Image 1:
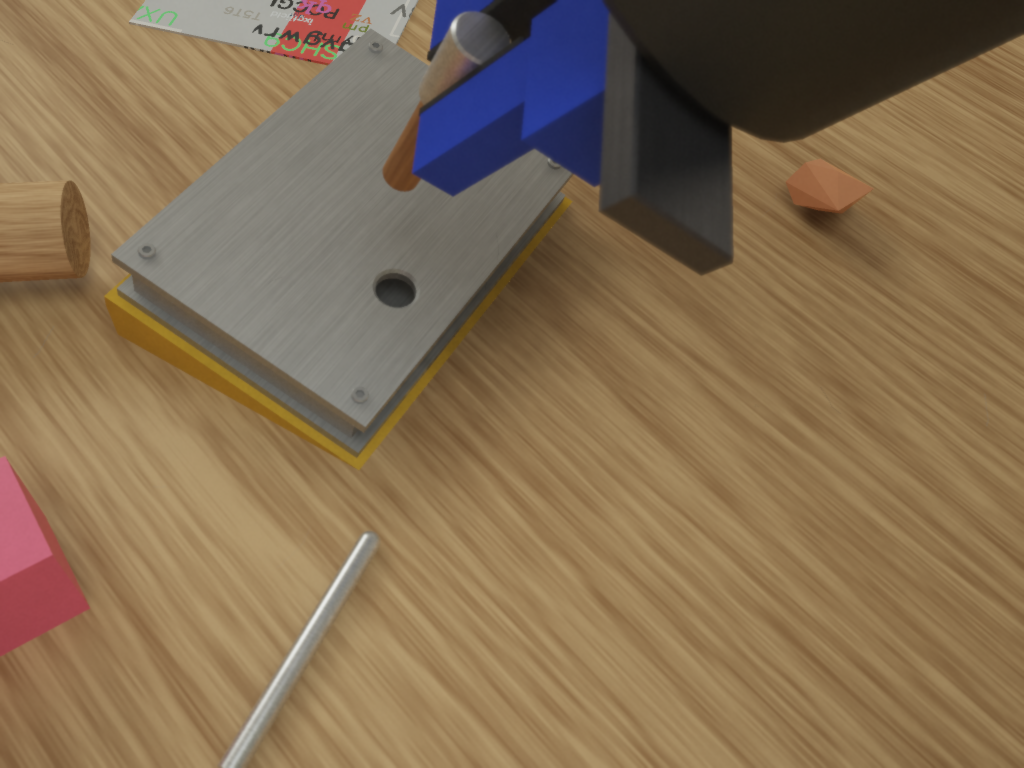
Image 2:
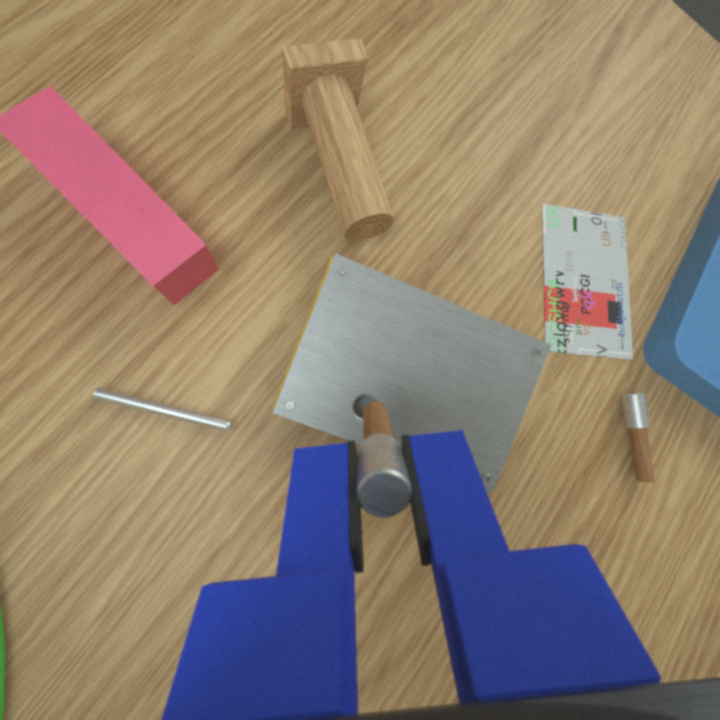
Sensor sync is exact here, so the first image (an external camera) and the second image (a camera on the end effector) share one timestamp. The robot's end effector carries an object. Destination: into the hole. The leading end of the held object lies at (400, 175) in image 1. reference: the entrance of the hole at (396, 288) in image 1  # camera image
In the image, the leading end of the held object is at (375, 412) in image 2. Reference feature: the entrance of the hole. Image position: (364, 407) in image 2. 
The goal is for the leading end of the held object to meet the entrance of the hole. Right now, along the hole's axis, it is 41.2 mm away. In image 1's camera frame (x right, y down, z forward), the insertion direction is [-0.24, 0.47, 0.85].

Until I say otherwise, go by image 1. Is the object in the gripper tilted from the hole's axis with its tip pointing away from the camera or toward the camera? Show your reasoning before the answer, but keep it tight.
Tip at (400, 175)
30 mm back along its center line: (450, 90)
If it were straight, that would be at (424, 69)
The difference has a component of 10.9 px toward the camera
At about 3.94 px/mm, that's 10.9 / 3.94 = 2.8 mm
Its tail end leans asin(2.8 / 30) = 5° that way, so its tip points away from the camera
So: away

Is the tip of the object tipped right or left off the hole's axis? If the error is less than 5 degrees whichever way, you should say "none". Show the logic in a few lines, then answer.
Tip at (400, 175)
30 mm back along its center line: (450, 90)
If it were straight, that would be at (424, 69)
The difference has a component of 30.7 px right
At about 5.56 px/mm, that's 30.7 / 5.56 = 5.5 mm
Its tail end leans asin(5.5 / 30) = 11° that way, so its tip points left
So: left

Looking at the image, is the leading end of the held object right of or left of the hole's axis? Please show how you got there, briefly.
Tip at (400, 175), hole at (396, 288)
Gap along the axis ≈ 41.2 mm
Pushed straight in, it lands at (374, 286)
Its miss has a component of 21.4 px left
Scale that way ≈ 4.16 px/mm
Offset = 21.4 / 4.16 = 5.1 mm
So: left
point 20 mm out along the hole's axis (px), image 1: (409, 239)
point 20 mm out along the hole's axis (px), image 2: (370, 416)
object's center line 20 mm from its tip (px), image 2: (378, 440)
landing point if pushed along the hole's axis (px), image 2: (362, 395)
